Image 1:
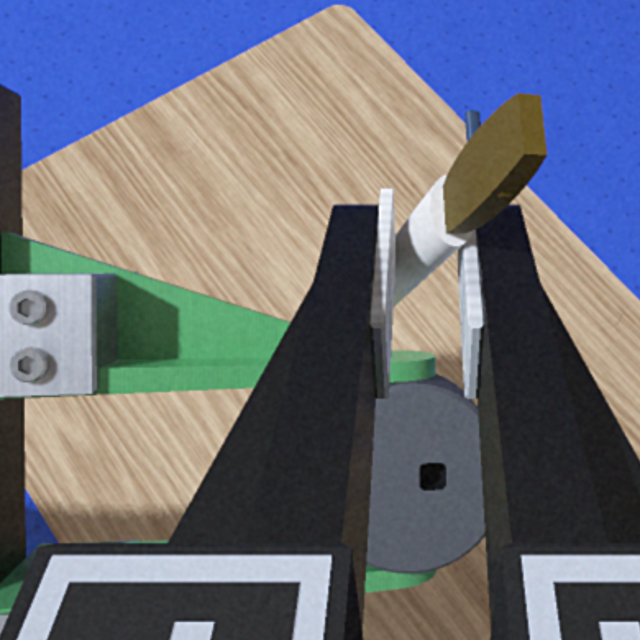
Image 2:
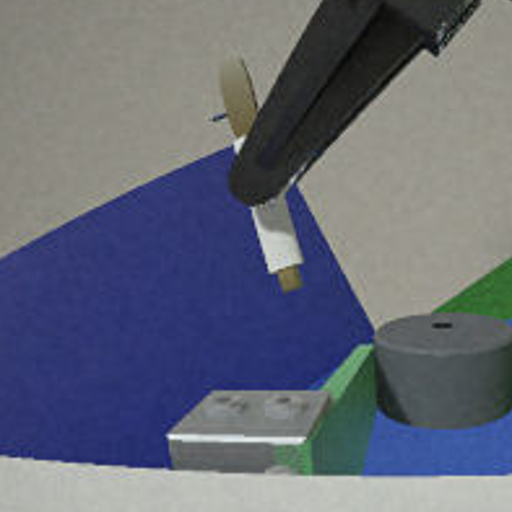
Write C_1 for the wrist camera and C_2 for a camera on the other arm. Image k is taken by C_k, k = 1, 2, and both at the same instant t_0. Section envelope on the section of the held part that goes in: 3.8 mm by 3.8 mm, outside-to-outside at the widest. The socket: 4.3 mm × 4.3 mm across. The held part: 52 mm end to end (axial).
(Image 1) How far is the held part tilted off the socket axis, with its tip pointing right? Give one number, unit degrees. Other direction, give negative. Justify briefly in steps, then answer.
Tip at (379, 289)
50 mm back along its center line: (521, 135)
If it were straight, that would be at (399, 320)
The difference has a component of 127.3 px right
At about 13.53 px/mm, that's 127.3 / 13.53 = 9.4 mm
Its back end leans asin(9.4 / 50) = 11° that way, so its tip points left
Answer: -11
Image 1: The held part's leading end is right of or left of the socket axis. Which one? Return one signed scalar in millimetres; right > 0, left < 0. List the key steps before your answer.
Tip at (379, 289), socket at (432, 476)
Gap along the axis ≈ 10.3 mm
Pushed straight in, it lands at (377, 286)
Its miss has a component of 55.2 px left
Scale that way ≈ 6.46 px/mm
Offset = 55.2 / 6.46 = 8.5 mm
Answer: -8.5
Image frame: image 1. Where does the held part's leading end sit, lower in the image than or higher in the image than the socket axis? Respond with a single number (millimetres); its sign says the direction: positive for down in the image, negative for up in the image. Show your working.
Tip at (379, 289), socket at (432, 476)
Gap along the axis ≈ 10.3 mm
Pushed straight in, it lands at (377, 286)
Its miss has a component of 191.1 px up in the image
Scale that way ≈ 6.46 px/mm
Offset = 191.1 / 6.46 = 29.6 mm
Answer: -29.6
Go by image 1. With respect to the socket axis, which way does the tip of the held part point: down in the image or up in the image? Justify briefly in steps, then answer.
Tip at (379, 289)
50 mm back along its center line: (521, 135)
If it were straight, that would be at (399, 320)
The difference has a component of 186.6 px up in the image
At about 13.66 px/mm, that's 186.6 / 13.66 = 13.7 mm
Its back end leans asin(13.7 / 50) = 16° that way, so its tip points down in the image
Answer: Down
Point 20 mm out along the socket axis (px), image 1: (448, 523)
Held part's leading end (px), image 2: (293, 289)
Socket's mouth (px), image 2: (442, 325)
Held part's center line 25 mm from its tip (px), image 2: (259, 174)
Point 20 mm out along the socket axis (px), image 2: (441, 232)
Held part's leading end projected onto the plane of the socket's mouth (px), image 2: (297, 338)
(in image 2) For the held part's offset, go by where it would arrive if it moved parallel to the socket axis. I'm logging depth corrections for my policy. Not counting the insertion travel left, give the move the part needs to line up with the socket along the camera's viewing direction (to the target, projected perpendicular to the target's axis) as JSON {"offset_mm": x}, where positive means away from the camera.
{"offset_mm": 4.5}
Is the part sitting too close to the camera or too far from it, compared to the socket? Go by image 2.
Too close
